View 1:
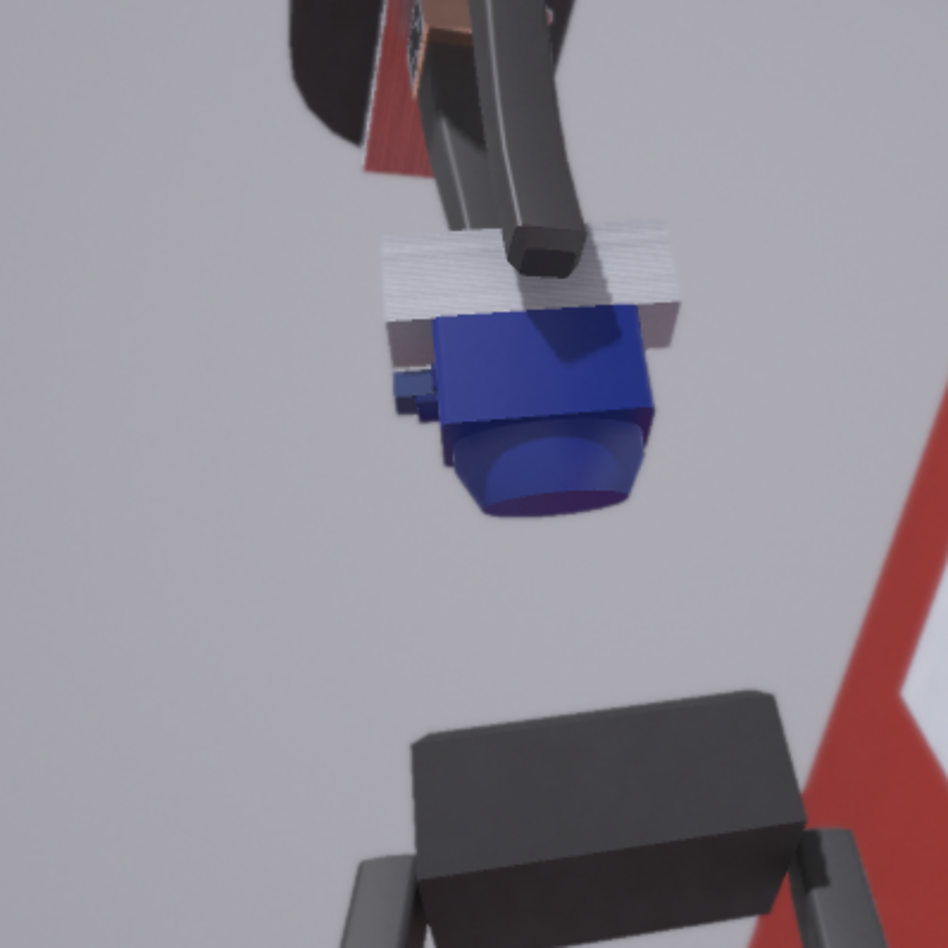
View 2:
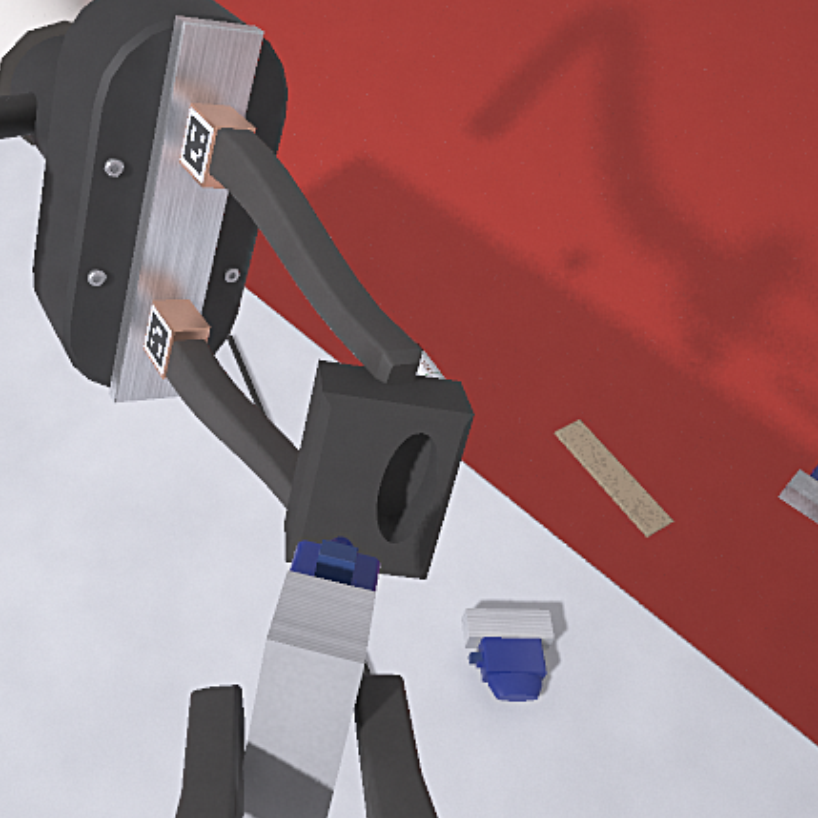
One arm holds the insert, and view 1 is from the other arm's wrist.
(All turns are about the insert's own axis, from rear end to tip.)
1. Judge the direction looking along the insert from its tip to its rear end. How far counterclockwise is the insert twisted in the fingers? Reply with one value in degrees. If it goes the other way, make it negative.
13
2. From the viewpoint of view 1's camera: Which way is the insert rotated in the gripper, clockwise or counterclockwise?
counterclockwise
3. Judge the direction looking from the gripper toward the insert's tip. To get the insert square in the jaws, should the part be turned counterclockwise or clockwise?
counterclockwise
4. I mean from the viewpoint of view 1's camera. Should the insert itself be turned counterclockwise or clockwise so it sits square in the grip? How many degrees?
13° clockwise
